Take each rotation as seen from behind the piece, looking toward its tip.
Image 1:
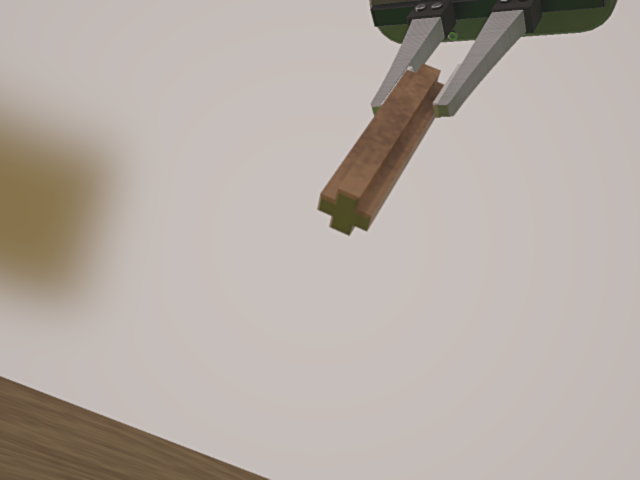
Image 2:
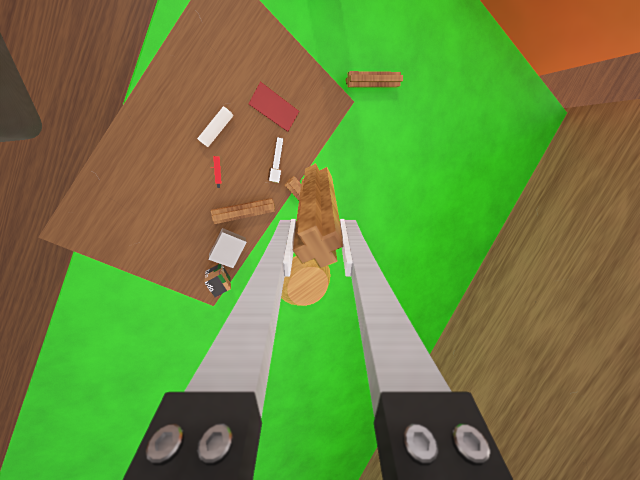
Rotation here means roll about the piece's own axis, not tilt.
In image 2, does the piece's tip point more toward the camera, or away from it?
away
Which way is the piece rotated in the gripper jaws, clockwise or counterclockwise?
counterclockwise
